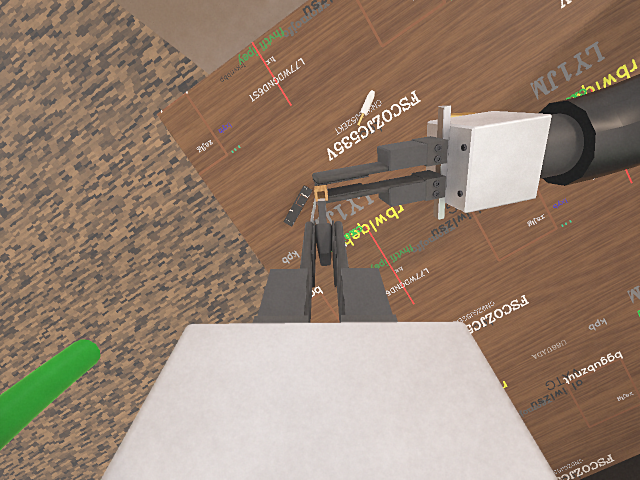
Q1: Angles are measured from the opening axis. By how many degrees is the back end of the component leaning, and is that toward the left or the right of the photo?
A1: 1.7°, toward the right.
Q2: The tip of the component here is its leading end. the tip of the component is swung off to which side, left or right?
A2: left
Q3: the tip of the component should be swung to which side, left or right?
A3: right
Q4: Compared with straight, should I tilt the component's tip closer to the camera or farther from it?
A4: Farther from the camera.
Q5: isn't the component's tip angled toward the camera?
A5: yes
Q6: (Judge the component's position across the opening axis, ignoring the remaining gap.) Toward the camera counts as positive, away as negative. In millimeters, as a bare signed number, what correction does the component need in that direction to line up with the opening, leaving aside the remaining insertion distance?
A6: 2
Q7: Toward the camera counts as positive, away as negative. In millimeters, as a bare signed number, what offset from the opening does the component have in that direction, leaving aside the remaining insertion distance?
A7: -2
